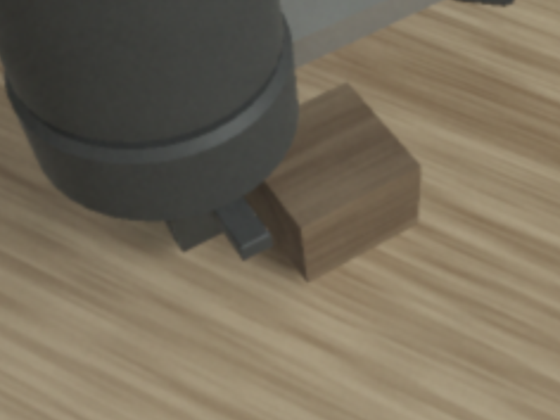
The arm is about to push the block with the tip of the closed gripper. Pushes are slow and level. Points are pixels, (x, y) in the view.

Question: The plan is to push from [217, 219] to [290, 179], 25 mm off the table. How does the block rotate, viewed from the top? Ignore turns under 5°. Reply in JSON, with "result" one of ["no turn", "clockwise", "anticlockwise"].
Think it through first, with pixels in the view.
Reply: In the view, it goes mostly right.
The center of mass is at [327, 181]. Projected to the push's height, it's at [326, 161].
The push's line passes through the center of mass.
Pushing right, through the center of mass, slides it with almost no turn.
Answer: {"result": "no turn"}
